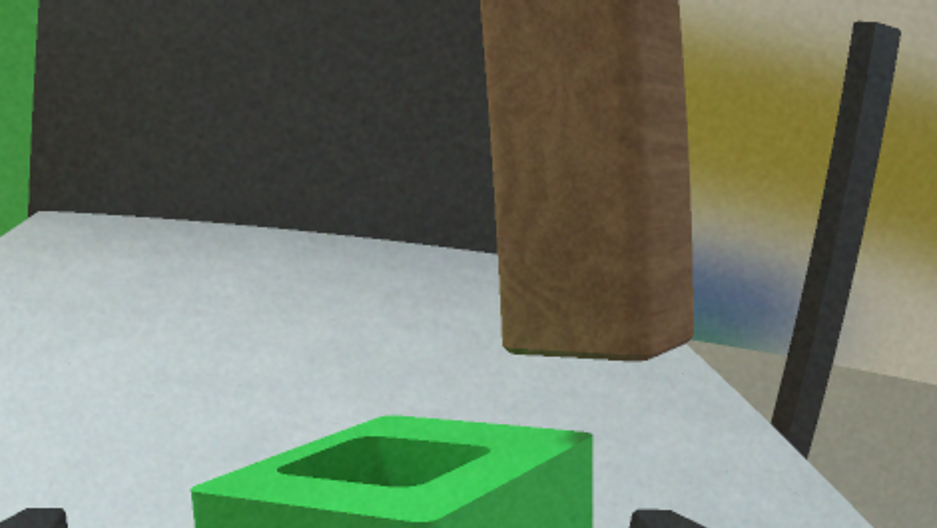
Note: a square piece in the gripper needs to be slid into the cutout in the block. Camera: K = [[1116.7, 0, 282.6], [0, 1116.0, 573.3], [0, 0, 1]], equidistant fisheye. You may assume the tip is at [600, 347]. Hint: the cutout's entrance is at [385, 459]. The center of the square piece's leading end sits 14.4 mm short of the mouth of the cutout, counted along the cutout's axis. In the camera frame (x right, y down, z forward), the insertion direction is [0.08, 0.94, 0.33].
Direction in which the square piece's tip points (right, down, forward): [0.08, 0.94, 0.33]
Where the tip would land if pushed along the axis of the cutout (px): [602, 432]
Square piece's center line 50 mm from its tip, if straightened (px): [585, 43]
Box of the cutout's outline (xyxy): [265, 434, 500, 489]

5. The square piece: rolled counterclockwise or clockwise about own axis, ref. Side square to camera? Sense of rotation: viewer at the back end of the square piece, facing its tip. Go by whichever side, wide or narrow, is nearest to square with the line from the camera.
Clockwise

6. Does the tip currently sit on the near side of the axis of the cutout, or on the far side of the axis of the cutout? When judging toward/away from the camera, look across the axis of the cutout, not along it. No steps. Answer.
Far side
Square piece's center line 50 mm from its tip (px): [585, 43]
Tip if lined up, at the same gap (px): [379, 368]
